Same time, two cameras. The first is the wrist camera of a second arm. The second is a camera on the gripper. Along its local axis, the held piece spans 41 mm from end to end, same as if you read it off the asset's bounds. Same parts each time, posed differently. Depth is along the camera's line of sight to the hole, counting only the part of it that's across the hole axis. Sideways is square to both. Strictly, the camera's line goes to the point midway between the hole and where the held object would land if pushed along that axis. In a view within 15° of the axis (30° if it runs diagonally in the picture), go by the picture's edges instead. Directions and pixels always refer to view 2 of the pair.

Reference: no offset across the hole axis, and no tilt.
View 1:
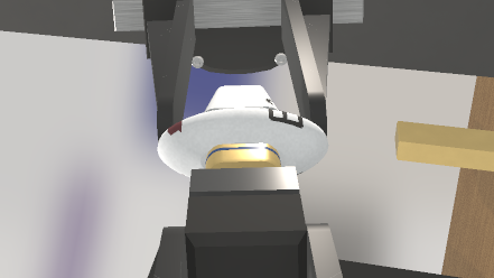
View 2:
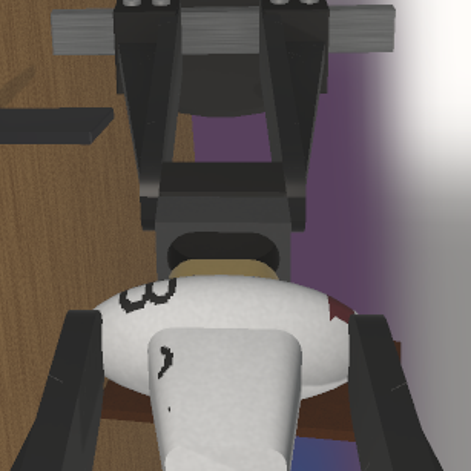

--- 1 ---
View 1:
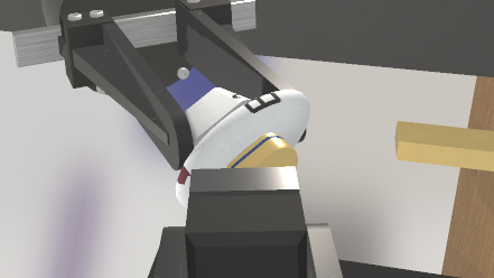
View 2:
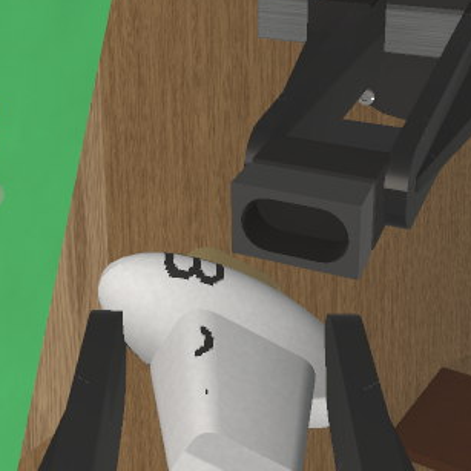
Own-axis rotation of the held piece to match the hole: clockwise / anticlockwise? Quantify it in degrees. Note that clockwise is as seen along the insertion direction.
anticlockwise, 30.6°
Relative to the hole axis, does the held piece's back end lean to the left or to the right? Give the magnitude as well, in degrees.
right, 19.8°
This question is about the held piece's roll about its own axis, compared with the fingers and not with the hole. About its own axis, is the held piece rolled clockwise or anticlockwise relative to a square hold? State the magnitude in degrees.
clockwise, 30.6°
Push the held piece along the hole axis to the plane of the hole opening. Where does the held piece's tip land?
(259, 242)

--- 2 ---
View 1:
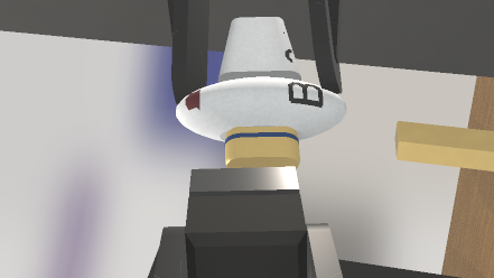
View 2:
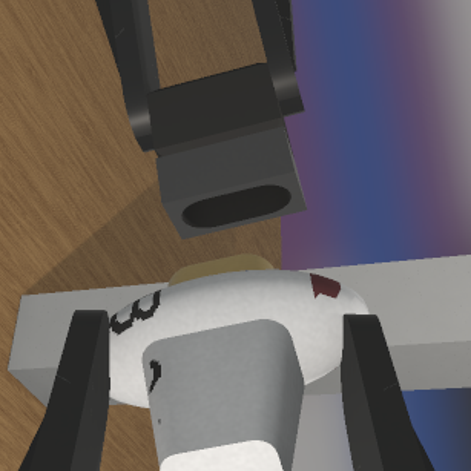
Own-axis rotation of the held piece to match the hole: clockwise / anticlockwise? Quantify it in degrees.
anticlockwise, 0.2°
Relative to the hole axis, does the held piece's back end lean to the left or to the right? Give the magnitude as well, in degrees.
left, 4.9°
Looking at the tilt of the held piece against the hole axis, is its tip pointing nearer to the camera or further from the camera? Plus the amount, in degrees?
further, 32.6°
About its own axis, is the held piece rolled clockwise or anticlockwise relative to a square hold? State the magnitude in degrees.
anticlockwise, 14.5°
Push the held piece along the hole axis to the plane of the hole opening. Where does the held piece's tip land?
(209, 213)

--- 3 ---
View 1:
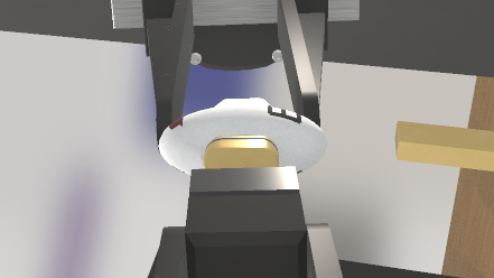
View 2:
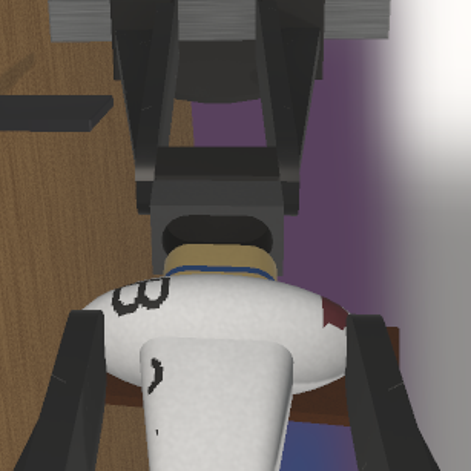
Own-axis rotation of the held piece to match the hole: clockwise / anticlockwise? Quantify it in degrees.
0.0°
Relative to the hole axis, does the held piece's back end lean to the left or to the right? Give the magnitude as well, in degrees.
left, 1.7°
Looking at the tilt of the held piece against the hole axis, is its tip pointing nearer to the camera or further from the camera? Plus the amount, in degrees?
nearer, 10.0°
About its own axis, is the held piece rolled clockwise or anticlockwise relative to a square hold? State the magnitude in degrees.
anticlockwise, 0.2°
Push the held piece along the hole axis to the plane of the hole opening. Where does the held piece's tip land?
(220, 232)

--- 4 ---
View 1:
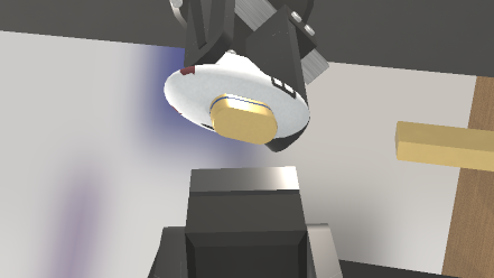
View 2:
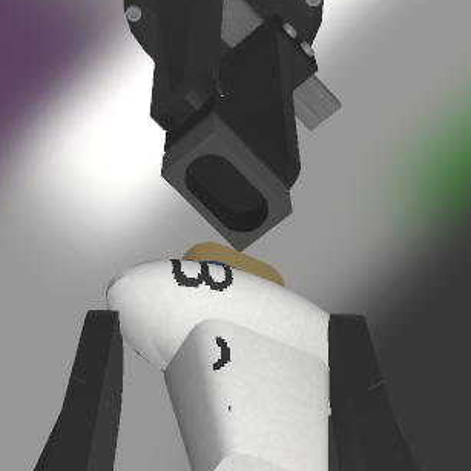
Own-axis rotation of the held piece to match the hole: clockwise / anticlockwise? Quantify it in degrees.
clockwise, 19.4°
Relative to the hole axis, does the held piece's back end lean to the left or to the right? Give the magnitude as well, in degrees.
right, 4.4°
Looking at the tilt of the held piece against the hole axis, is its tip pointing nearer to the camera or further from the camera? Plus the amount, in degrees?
nearer, 5.4°
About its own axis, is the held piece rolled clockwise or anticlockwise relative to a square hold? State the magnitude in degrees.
clockwise, 29.4°
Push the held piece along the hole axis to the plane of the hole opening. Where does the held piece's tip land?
(229, 185)
